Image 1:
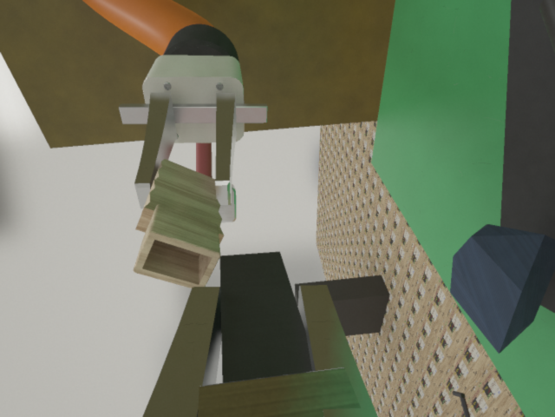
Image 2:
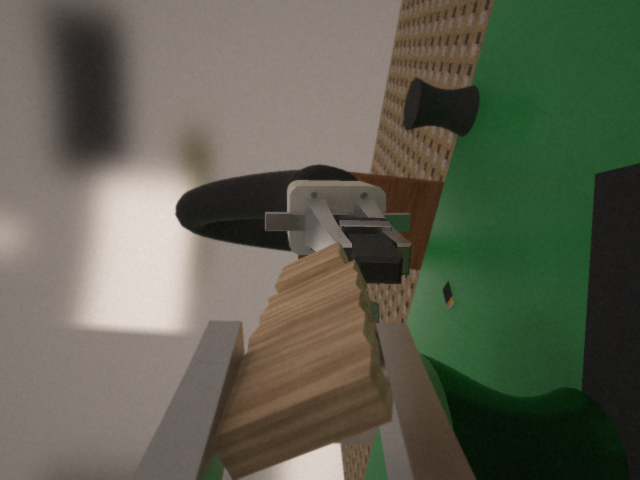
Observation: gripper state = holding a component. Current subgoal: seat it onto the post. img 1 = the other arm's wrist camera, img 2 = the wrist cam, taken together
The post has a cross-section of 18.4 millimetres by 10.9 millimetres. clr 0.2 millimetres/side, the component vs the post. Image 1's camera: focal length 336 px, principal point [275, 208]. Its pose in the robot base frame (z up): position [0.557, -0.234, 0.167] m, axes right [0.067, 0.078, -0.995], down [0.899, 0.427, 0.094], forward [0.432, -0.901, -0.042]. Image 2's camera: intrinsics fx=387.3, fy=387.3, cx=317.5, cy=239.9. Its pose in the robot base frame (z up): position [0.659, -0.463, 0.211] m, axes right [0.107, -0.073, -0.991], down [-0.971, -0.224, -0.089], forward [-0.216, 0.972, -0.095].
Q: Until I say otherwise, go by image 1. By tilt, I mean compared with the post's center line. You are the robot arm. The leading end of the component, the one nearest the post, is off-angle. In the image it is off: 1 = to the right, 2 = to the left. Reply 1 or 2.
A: 1
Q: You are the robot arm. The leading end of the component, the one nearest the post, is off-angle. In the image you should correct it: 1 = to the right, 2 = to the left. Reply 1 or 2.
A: 2
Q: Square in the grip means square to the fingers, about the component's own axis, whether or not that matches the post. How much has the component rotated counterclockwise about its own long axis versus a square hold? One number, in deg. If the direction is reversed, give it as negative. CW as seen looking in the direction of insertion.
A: 26.7
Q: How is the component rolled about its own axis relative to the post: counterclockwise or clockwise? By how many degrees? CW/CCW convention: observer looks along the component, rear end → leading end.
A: Counterclockwise, 26.7 deg
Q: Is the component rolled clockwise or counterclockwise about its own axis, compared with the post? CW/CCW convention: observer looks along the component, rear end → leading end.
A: Counterclockwise
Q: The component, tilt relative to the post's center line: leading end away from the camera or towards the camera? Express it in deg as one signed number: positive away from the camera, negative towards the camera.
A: -0.3
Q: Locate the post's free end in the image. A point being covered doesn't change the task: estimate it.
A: [249, 264]
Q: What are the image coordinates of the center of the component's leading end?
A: [177, 263]
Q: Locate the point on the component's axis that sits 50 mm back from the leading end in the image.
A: [184, 201]
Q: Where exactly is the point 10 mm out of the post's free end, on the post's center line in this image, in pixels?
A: [247, 248]
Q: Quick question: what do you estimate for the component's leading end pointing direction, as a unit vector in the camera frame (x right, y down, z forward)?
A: [0.20, 0.41, -0.89]
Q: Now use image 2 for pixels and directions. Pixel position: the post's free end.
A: [379, 271]
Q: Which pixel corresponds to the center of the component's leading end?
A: [319, 272]
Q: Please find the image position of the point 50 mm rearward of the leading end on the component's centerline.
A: [311, 332]
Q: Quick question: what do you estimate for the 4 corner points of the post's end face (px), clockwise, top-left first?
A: [360, 262], [398, 263], [397, 280], [359, 279]
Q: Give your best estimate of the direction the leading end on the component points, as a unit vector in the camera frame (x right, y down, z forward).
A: [0.05, -0.21, 0.98]
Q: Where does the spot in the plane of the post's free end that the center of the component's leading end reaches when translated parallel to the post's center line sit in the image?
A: [320, 269]
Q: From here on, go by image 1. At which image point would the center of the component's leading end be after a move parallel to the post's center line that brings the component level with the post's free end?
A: [176, 271]
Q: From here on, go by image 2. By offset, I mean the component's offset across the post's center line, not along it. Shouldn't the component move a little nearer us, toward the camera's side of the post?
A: No
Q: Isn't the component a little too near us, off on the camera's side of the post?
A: Yes
